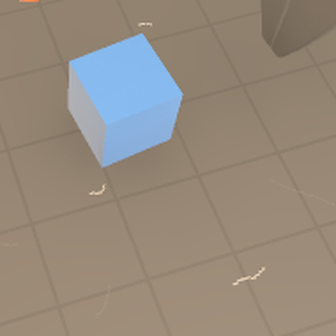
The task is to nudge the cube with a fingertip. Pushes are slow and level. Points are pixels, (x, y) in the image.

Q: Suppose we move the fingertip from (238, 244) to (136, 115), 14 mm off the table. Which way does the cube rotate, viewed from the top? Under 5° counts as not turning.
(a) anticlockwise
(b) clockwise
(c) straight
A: c

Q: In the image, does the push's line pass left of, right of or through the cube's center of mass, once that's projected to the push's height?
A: Through it

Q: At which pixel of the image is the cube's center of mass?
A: (121, 101)

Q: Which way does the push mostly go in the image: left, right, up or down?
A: up
